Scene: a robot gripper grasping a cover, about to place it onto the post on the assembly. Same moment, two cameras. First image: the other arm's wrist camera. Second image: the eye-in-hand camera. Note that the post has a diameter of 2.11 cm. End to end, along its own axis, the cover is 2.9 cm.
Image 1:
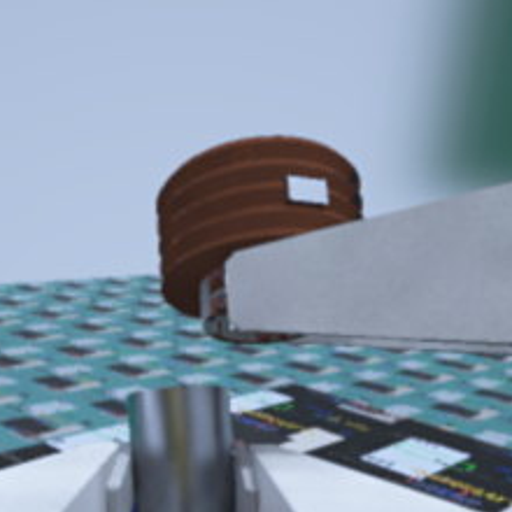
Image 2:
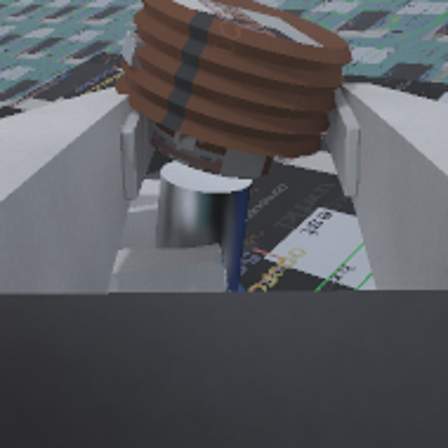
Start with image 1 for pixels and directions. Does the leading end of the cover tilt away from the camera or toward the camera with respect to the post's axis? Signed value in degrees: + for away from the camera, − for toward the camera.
-10.6
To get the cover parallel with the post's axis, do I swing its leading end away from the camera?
Yes
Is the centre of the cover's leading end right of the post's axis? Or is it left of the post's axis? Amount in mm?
Right, 19.2 mm
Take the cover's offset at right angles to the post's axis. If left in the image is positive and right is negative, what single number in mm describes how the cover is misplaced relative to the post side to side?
-19.2 mm
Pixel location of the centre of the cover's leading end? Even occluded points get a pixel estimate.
(267, 323)
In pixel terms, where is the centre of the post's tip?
(177, 391)
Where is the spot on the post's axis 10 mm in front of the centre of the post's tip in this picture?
(174, 342)
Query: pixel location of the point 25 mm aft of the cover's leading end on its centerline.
(257, 210)
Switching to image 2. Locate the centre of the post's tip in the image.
(206, 174)
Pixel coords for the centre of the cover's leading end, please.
(208, 150)
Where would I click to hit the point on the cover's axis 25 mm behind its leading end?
(244, 32)
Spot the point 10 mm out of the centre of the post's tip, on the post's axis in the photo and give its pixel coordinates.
(210, 133)
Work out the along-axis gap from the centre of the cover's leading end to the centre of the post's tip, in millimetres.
12.5 mm
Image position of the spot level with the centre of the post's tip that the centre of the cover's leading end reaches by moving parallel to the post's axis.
(202, 207)
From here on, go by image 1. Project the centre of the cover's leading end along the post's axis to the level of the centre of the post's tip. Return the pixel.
(271, 384)
